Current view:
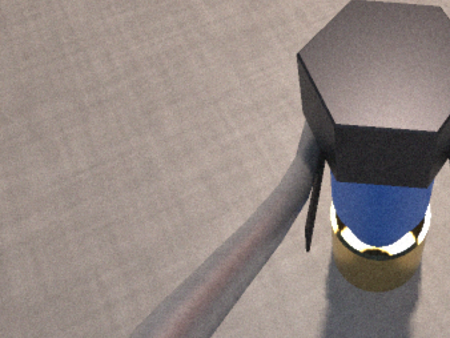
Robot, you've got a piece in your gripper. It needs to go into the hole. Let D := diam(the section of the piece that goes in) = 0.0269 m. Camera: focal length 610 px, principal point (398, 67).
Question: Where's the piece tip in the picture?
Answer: (379, 217)

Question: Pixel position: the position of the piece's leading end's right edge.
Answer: (409, 220)

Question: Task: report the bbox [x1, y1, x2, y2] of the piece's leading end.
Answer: [348, 190, 409, 247]

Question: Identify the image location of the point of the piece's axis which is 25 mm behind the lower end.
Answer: (382, 176)

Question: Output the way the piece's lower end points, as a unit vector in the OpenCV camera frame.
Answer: [-0.06, 0.62, 0.78]

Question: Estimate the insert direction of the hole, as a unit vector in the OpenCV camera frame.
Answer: [-0.06, 0.62, 0.78]

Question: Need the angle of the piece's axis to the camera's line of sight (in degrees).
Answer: 25

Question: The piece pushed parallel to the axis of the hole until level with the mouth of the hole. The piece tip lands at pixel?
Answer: (378, 222)

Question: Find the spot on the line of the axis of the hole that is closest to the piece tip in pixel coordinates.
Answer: (381, 207)

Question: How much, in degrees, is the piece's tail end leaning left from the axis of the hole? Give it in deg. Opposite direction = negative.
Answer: 0

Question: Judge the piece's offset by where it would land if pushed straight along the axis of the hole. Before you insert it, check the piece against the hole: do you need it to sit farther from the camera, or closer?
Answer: Farther

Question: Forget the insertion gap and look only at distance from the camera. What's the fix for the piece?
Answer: Move it away from the camera.
